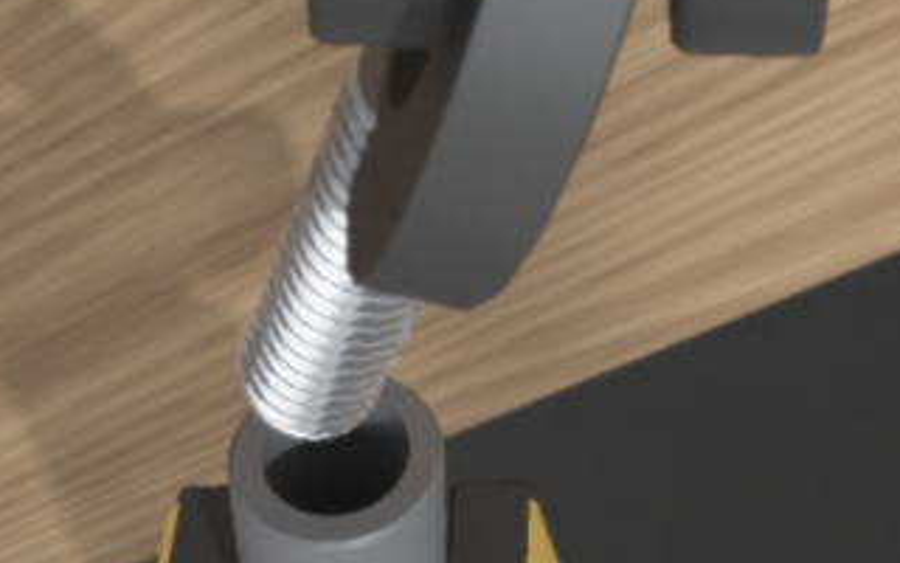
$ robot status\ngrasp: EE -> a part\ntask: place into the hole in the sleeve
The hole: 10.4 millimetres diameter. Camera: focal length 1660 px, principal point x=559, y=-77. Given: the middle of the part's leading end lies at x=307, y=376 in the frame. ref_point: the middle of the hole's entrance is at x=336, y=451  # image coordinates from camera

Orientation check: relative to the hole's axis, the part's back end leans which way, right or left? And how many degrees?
16° right
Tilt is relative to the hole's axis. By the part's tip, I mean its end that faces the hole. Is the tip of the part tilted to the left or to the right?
The tip is tilted to the left.
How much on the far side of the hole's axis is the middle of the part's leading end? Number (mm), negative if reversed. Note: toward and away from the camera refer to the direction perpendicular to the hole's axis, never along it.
0.4
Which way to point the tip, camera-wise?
Toward the camera.
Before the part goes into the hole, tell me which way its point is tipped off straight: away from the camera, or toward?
Away
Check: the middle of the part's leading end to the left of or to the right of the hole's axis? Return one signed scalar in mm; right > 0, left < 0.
-1.5
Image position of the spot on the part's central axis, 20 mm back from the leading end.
x=385, y=198
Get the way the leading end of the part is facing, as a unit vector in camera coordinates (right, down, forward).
[-0.33, 0.70, 0.63]
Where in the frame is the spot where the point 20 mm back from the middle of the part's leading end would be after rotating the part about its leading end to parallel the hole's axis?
x=288, y=159
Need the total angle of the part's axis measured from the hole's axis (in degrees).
19
